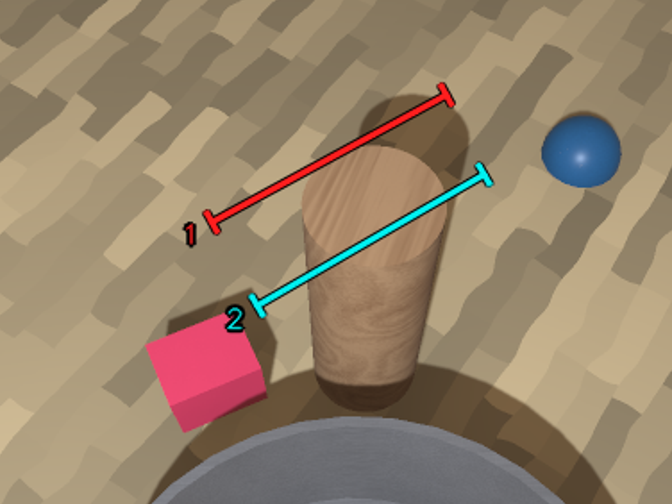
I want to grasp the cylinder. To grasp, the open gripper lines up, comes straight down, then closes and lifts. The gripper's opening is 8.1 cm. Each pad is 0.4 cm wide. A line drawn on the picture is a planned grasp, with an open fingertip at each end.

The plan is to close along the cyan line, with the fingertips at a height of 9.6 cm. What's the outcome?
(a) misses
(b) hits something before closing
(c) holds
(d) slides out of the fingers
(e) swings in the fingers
c
